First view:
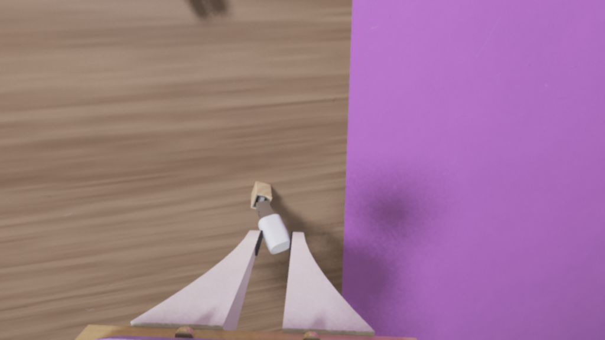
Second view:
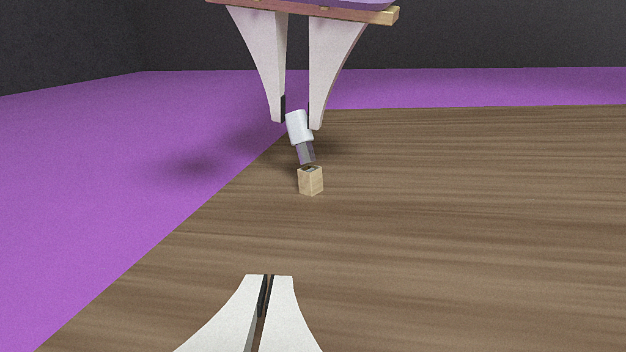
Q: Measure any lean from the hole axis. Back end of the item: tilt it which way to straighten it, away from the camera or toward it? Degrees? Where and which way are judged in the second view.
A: Toward the camera, 22°
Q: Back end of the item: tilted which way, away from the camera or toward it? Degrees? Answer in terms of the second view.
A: Away from the camera, 22°
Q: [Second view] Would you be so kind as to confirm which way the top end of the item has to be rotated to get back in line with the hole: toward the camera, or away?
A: Toward
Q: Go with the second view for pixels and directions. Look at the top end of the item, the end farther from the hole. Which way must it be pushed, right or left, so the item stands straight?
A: Right
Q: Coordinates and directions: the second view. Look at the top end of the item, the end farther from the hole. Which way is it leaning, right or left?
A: Left
